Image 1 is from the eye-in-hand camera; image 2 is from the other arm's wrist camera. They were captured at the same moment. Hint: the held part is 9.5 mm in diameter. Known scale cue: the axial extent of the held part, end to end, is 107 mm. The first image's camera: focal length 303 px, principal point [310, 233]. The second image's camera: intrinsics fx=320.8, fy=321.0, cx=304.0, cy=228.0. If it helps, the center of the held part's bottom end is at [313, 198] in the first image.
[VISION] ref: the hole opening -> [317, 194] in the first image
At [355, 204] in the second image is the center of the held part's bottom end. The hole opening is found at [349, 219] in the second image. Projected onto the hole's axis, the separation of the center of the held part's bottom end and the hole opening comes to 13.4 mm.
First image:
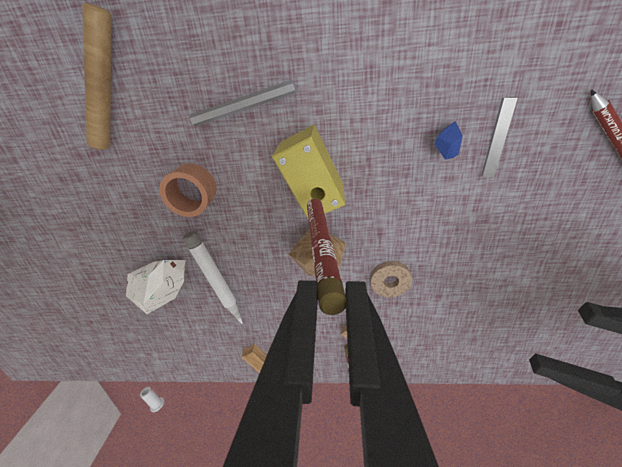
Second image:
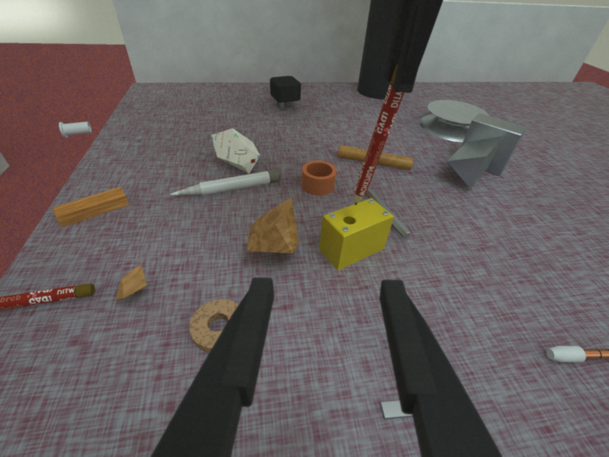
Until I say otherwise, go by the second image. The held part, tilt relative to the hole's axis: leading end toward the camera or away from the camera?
away

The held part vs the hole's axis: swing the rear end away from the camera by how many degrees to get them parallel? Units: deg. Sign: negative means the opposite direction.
+5

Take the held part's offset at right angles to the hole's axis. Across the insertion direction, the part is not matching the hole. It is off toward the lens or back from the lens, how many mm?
Back from the lens, 3 mm.

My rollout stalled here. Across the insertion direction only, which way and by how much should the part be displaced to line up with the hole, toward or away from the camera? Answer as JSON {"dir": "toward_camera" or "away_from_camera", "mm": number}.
{"dir": "toward_camera", "mm": 3}

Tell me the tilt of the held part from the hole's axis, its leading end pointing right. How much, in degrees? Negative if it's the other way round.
-6

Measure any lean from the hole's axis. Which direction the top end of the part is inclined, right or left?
It is inclined to the right.

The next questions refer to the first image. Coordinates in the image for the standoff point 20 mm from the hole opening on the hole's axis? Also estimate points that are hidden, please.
[316, 207]

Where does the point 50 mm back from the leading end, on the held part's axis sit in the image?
[319, 231]

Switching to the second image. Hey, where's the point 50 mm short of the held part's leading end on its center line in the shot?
[374, 152]

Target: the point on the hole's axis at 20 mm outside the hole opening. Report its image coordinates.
[353, 200]

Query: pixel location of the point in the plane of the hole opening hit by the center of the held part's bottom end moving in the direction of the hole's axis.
[352, 217]

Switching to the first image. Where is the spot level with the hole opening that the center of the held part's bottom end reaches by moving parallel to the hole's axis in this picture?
[314, 190]
